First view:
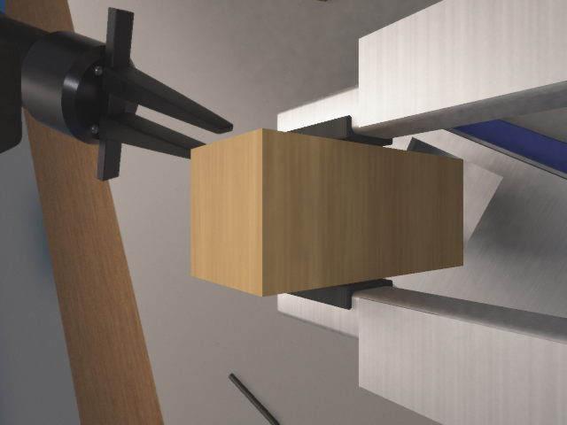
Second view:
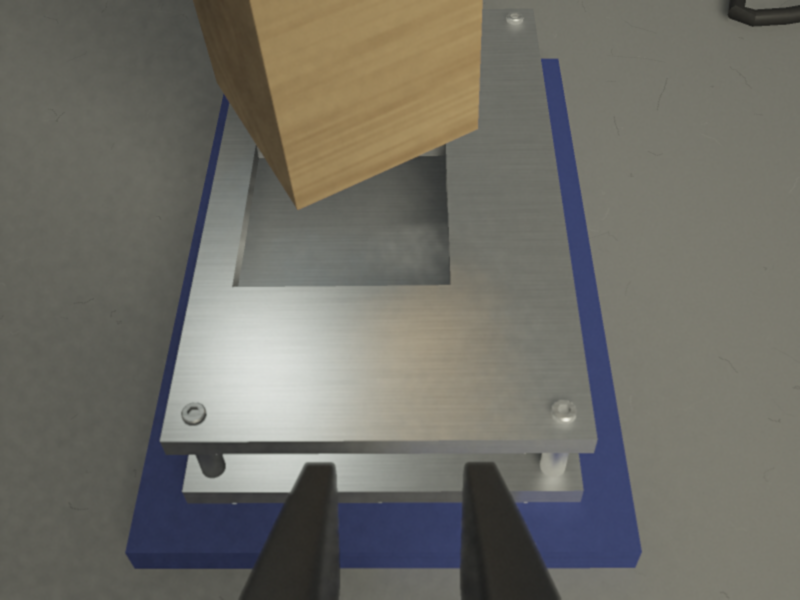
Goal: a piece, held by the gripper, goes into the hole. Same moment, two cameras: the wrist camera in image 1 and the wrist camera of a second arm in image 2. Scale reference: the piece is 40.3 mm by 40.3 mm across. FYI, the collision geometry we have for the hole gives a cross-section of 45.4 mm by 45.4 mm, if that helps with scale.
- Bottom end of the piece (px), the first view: [416, 212]
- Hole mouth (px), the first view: [432, 200]
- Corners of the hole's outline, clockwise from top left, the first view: [412, 136], [503, 177], [453, 267], [376, 218]
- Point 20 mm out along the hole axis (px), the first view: [410, 203]
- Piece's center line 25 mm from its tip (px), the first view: [377, 212]
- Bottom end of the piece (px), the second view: [343, 105]
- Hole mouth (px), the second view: [346, 208]
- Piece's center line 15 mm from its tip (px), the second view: [335, 49]
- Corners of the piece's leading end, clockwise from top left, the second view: [216, 82], [383, 14], [477, 128], [297, 210]
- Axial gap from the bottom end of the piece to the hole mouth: 23.8 mm
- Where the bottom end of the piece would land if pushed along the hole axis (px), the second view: [351, 189]
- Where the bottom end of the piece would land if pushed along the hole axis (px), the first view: [442, 208]
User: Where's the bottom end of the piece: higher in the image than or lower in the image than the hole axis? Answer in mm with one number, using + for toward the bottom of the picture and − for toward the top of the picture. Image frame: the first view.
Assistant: 4.3
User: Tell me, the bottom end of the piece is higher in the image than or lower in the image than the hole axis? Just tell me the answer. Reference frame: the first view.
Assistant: Lower
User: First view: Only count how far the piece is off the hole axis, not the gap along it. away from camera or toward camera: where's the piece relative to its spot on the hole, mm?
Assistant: toward camera, 4.6 mm
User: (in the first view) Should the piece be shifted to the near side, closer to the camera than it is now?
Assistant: No
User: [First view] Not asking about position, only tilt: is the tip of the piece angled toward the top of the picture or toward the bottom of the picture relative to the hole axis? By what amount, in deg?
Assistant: 5° down
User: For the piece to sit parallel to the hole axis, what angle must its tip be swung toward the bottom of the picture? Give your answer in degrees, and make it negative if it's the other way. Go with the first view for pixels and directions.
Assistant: -5
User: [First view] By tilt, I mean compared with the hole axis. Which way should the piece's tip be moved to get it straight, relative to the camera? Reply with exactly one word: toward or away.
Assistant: away
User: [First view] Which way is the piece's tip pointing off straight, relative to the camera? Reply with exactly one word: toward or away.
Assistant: toward
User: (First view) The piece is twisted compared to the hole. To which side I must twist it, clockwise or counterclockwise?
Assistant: Clockwise
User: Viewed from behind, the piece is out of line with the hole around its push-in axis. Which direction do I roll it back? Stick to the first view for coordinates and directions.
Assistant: Clockwise
